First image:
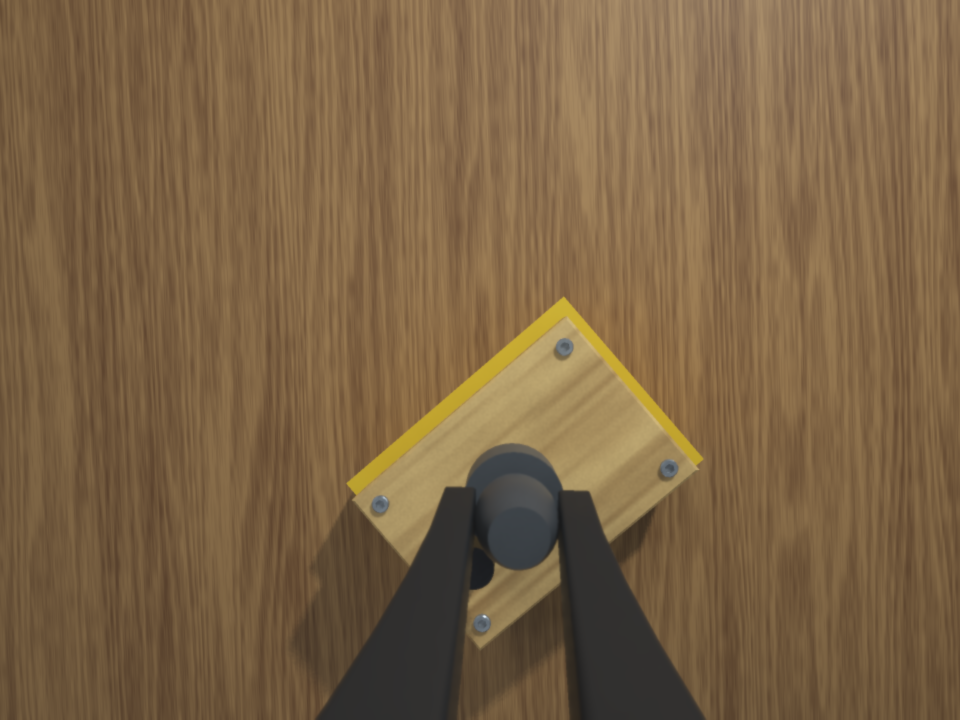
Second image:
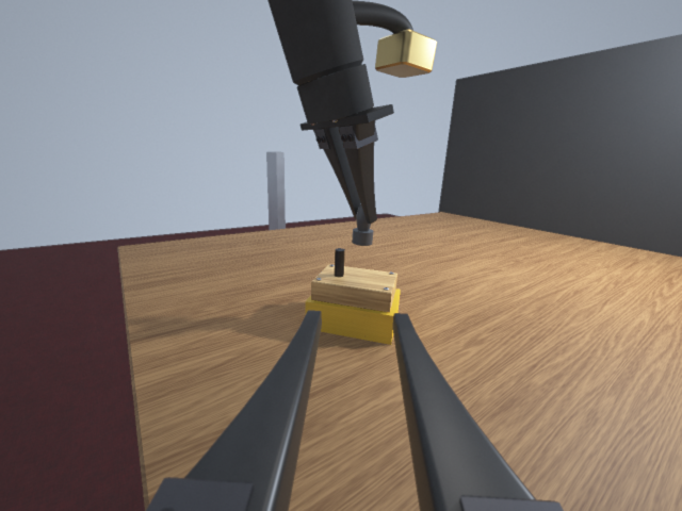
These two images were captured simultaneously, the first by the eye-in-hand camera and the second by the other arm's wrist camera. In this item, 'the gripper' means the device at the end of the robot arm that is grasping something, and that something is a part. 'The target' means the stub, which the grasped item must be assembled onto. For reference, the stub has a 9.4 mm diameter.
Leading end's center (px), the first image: (512, 489)
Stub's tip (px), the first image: (472, 568)
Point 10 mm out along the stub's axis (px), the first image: (469, 584)
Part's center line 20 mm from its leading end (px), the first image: (515, 512)
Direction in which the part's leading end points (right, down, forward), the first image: [0.02, -0.02, 1.00]
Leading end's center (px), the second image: (362, 243)
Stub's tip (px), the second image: (339, 249)
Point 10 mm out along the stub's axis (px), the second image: (340, 239)
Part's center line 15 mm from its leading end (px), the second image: (363, 227)
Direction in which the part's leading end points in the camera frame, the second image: [-0.07, 0.94, 0.33]
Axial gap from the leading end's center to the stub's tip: 6.3 mm
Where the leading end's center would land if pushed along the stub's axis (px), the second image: (361, 249)
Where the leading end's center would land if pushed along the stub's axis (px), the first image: (512, 483)
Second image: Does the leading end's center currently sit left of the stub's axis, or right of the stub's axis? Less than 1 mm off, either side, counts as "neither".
Right
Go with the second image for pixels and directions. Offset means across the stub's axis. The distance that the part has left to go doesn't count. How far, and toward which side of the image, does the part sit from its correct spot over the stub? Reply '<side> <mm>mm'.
right 20.2mm
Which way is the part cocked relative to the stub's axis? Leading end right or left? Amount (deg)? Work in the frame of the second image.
1.7° left
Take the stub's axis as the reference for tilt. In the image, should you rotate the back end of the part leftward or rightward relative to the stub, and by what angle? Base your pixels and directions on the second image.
Leftward, 1.7°
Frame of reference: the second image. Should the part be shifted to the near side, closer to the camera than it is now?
Yes
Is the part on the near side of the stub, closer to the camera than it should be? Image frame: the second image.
No
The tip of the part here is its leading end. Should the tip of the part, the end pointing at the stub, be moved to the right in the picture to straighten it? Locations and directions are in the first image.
Yes
